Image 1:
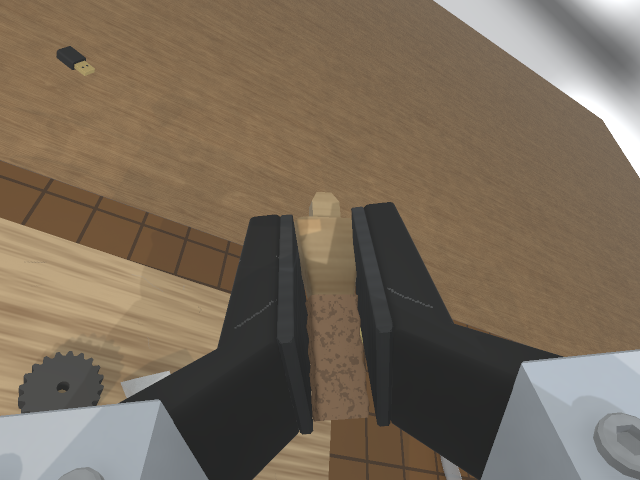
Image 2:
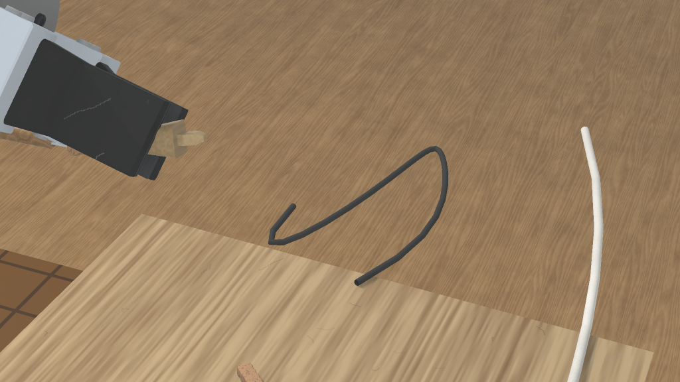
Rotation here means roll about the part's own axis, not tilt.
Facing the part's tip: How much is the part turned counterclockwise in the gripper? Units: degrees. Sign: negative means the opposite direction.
16
